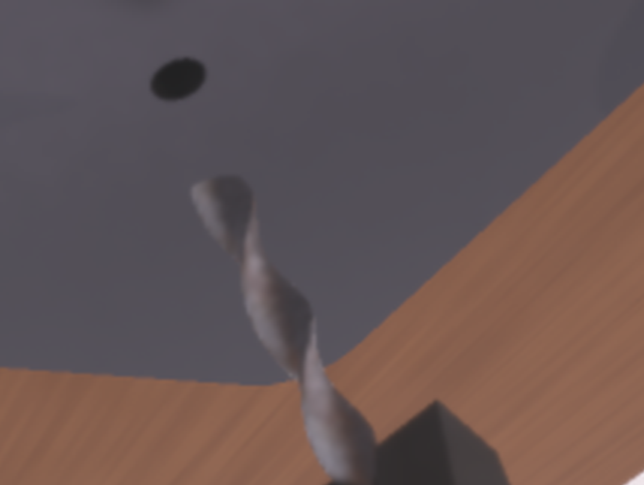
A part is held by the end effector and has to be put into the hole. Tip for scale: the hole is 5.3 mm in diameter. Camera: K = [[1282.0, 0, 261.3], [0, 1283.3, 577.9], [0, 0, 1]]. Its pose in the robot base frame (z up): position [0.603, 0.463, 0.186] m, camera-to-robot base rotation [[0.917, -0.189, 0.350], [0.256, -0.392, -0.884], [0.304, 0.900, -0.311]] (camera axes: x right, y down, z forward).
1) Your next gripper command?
Tilt the part's tail end 5.2° to the left and 2.2° further from the camera, pivoting on its leading end. Then push it straight in.
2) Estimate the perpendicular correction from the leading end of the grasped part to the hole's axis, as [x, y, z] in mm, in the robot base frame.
[0.0, 0.0, 0.0]
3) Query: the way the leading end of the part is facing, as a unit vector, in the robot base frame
[-0.07, -0.07, -1.00]
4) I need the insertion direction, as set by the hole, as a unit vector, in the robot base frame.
[0.00, 0.00, -1.00]
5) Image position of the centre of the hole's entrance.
[178, 79]
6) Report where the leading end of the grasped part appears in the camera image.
[217, 186]
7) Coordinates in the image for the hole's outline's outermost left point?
[151, 90]
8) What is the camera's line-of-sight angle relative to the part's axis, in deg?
53.2°
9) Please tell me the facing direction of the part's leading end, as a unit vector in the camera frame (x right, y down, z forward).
[-0.38, -0.85, 0.35]
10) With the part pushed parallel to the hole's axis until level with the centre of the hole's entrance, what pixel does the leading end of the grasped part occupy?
[178, 79]
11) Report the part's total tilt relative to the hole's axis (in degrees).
5.7°
